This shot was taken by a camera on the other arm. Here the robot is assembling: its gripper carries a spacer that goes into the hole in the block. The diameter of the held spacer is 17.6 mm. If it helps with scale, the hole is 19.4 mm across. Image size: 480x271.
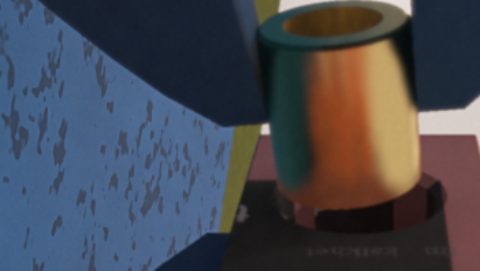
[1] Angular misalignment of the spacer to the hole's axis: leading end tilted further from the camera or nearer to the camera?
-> Further

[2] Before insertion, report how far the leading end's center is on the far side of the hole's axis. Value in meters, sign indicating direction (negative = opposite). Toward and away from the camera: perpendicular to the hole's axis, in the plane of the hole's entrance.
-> -0.0021

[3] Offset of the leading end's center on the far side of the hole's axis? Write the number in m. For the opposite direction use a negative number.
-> -0.0021

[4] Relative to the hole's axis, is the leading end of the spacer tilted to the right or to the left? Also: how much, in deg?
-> Right, 5°
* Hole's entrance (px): x=359, y=194
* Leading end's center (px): x=349, y=175
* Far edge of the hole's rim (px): x=358, y=164
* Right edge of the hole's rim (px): x=436, y=193
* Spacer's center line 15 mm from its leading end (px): x=336, y=56
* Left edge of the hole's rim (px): x=281, y=195
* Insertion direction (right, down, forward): [0.00, 0.89, 0.45]
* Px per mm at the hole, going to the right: 8.0
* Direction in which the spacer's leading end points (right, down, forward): [0.08, 0.87, 0.49]
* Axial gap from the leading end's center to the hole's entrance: 0.0035 m
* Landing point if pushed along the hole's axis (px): x=349, y=201
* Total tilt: 5°
